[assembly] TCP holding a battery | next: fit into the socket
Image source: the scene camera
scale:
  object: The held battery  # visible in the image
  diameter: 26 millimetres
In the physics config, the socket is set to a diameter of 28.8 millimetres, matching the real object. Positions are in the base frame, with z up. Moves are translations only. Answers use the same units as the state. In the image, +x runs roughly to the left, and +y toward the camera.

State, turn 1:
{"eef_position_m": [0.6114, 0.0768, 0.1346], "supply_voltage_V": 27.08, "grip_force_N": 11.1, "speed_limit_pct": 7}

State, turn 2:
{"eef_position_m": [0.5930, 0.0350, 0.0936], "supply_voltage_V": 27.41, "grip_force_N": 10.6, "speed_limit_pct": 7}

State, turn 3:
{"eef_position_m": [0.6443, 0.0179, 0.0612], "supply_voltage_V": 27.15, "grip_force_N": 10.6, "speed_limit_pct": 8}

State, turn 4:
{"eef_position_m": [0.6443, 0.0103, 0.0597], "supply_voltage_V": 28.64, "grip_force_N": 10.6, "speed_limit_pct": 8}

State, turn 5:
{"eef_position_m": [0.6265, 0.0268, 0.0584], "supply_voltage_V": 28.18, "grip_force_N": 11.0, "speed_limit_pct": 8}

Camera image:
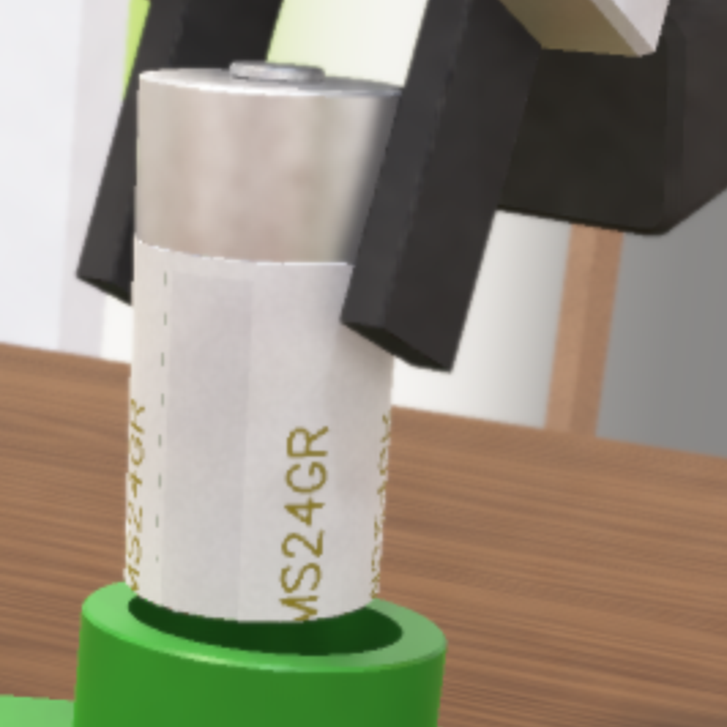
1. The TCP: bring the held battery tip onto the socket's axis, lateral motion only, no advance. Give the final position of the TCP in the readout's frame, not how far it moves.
[0.6246, 0.0250, 0.0584]
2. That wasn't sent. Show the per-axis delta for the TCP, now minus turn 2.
[0.0335, -0.0082, -0.0352]
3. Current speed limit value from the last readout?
8%
